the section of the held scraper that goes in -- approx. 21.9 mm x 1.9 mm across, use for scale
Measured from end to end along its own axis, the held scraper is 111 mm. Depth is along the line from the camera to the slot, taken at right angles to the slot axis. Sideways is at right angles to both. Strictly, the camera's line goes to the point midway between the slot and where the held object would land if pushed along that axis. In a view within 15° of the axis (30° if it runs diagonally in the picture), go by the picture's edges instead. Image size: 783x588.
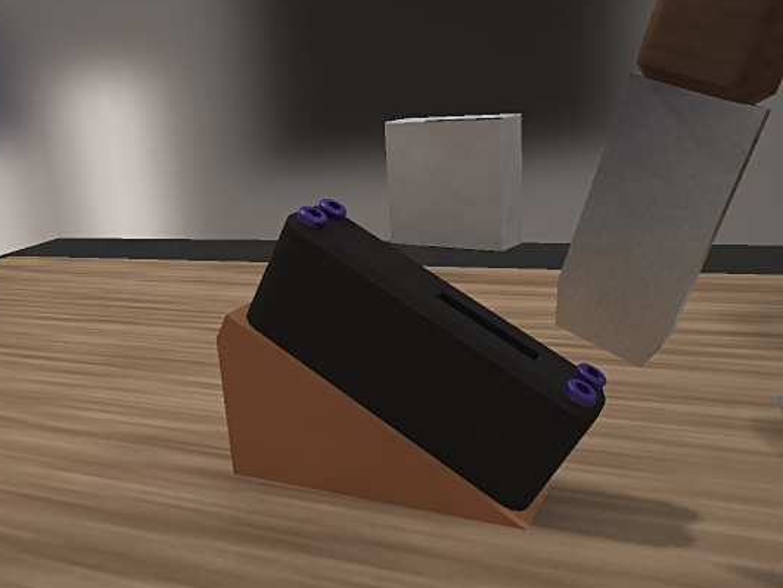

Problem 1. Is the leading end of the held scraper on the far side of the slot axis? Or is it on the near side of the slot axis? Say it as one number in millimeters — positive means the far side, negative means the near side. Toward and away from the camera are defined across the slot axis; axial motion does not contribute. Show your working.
Tip at [597, 345], slot at [488, 324]
Gap along the axis ≈ 15.2 mm
Pushed straight in, it lands at [553, 406]
Its miss has a component of 34.5 px to the near side
Scale that way ≈ 2.15 px/mm
Offset = 34.5 / 2.15 = 16.0 mm
=> -16.0
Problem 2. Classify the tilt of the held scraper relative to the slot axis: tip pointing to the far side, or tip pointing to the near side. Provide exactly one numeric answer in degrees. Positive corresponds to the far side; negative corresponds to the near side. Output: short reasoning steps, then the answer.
If it were straight, the held scraper would be seen about 69° from end-on
It's seen about 69° from end-on
Its back end leans 69 - 69 = 0°
=> 0
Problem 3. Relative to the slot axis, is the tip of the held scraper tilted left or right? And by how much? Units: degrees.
right, 13°
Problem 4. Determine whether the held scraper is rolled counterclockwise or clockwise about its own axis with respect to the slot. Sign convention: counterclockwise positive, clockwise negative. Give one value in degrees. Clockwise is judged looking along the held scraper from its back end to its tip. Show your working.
Across its tip, its midline runs from [556, 324] to [641, 367]
Matched to the slot, that would run from [551, 327] to [646, 363]
So it's rolled about 17° clockwise
=> -17
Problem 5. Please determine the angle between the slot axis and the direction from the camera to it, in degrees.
66°
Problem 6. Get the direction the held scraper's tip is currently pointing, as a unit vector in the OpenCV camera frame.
[-0.18, 0.87, 0.45]
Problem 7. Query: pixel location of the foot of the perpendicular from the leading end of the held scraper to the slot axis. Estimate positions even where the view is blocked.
[524, 265]
